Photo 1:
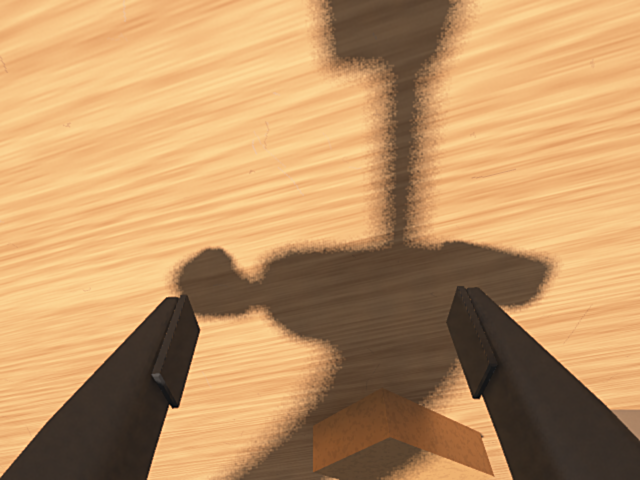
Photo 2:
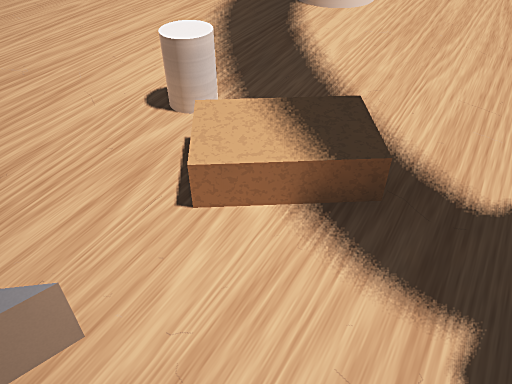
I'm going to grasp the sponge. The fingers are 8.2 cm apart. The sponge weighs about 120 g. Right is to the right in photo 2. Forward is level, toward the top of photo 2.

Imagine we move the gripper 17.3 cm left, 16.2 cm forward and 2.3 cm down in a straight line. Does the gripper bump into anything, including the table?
Yes.
